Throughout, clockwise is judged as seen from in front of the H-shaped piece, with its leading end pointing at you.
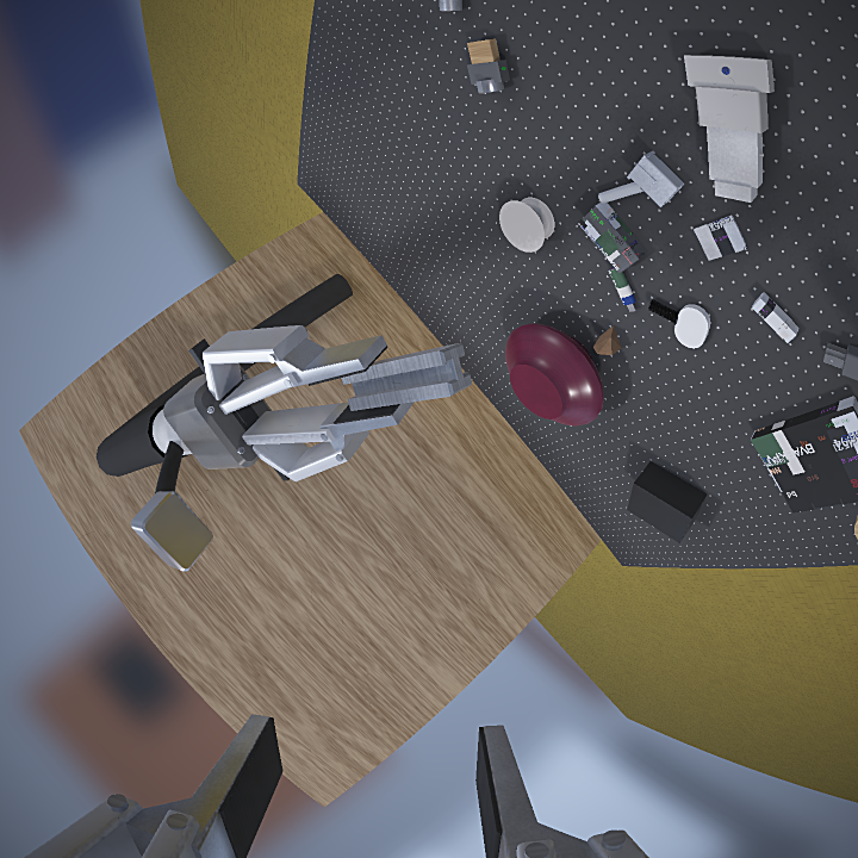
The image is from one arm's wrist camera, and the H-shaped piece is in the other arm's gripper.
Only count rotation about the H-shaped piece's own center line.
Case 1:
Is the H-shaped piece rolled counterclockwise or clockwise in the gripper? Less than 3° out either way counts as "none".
Clockwise
